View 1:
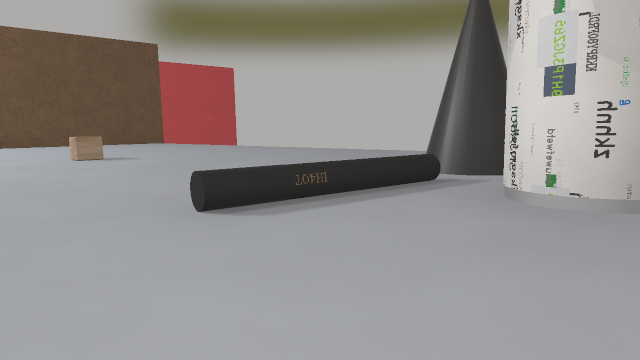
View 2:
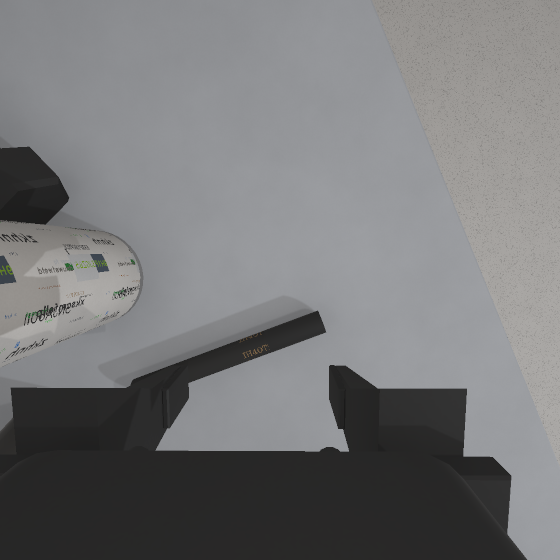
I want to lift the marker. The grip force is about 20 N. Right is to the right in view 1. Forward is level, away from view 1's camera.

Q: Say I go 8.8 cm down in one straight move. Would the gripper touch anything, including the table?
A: No.
